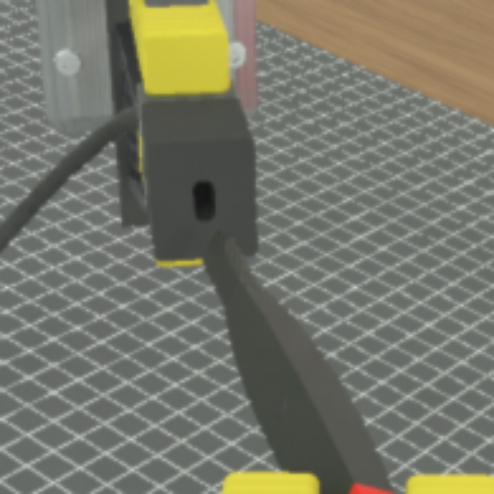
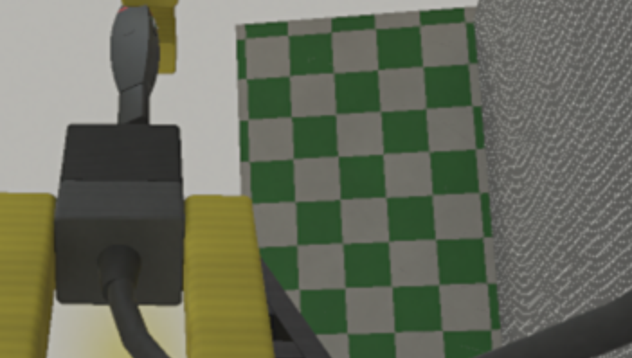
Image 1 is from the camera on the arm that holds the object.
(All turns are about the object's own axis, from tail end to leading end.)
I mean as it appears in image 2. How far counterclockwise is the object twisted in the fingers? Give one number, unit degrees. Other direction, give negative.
25
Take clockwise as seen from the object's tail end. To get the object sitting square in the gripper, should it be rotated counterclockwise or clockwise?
counterclockwise
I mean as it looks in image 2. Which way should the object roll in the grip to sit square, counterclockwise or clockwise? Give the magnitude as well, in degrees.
clockwise, 25°
